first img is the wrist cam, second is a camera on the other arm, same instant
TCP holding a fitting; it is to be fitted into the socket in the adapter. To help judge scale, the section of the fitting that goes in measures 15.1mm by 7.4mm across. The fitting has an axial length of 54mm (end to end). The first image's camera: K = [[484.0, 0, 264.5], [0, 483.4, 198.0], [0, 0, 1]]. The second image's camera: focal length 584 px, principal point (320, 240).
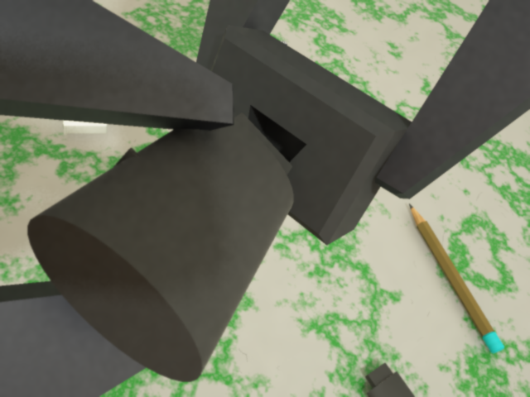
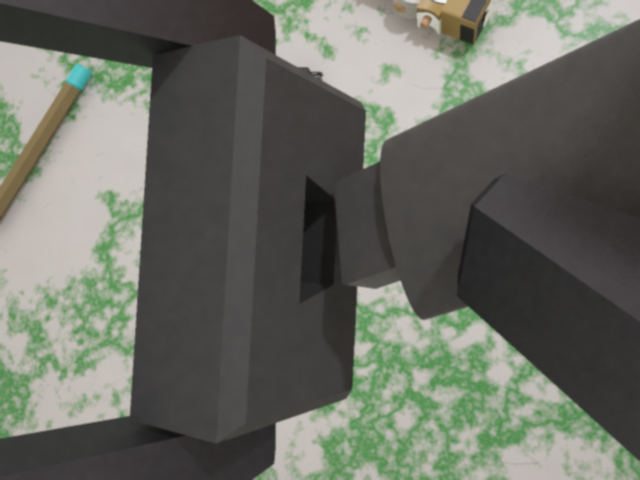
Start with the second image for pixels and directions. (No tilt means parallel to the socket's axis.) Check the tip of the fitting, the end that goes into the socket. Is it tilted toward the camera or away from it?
Toward the camera
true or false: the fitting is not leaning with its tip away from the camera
true
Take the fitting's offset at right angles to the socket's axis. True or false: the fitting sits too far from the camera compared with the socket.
True
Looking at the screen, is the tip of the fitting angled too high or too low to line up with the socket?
Too low
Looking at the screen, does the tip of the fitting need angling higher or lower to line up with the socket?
Higher
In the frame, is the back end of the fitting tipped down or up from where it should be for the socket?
up
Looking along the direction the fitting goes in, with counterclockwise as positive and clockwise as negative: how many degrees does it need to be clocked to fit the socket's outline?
21°
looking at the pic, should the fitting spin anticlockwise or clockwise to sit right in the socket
anticlockwise
